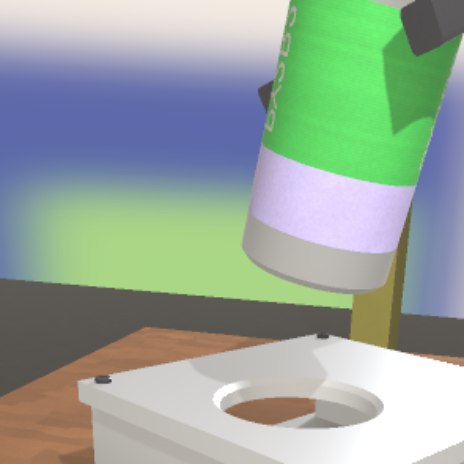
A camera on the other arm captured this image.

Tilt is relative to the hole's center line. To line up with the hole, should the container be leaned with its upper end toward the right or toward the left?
Its upper end should be leaned toward the left.
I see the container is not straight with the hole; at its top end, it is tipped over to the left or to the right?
It is tipped to the right.
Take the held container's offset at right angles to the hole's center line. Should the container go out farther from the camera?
Yes
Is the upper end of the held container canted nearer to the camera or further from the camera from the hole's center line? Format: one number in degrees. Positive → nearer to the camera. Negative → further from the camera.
+8
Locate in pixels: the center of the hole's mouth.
(298, 399)
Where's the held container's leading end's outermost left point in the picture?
(247, 252)
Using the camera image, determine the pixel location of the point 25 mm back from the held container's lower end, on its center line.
(337, 171)
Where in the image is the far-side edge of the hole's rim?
(300, 378)
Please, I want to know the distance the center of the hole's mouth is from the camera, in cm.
21.8 cm
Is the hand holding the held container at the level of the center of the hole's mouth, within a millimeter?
No
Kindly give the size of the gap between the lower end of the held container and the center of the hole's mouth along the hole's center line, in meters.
0.0386
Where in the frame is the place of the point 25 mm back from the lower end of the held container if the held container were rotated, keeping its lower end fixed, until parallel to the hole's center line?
(318, 167)
